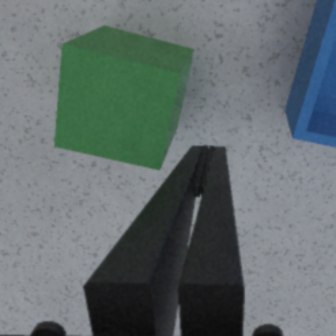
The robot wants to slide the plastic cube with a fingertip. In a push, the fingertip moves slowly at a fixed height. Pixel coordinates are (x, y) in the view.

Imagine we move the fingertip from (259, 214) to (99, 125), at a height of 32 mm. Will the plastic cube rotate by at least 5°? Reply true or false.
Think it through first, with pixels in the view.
In the view, it goes mostly left.
The center of mass is at (130, 93). Projected to the push's height, it's at (119, 106).
The push's line passes below the center of mass.
Pushing left, below the center of mass, turns it clockwise.
Answer: true
